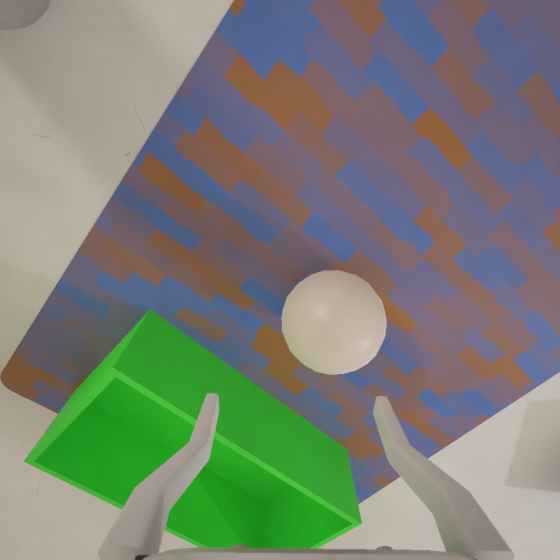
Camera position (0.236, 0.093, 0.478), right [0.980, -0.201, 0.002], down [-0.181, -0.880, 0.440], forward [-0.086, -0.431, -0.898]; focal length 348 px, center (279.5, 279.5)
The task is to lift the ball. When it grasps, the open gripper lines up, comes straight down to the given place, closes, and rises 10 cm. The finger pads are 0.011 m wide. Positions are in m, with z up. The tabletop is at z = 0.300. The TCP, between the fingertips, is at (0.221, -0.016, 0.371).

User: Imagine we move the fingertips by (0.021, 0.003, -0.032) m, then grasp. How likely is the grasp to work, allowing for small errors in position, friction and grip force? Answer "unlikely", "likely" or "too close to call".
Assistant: too close to call
